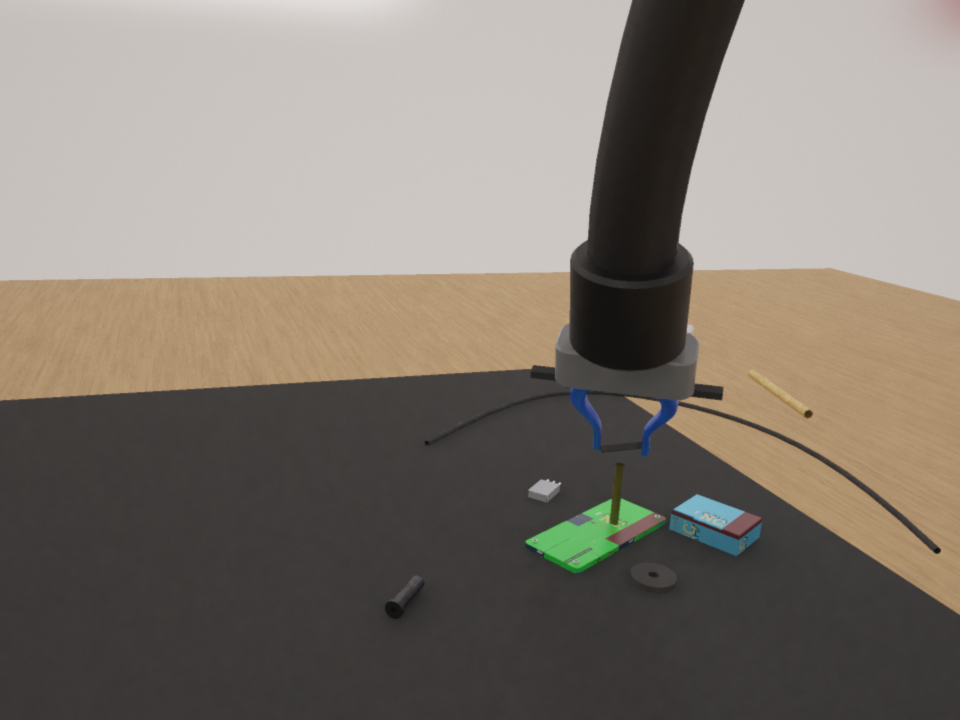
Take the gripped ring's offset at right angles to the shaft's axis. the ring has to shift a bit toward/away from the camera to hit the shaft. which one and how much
toward, 3.0 mm

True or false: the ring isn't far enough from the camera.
False

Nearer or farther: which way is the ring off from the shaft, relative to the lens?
Farther

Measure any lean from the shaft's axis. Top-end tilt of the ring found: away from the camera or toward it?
The top end is tilted 23.3° away from the camera.

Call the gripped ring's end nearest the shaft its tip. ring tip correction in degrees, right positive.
-12.9

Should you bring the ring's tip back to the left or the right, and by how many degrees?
The left, 12.9°
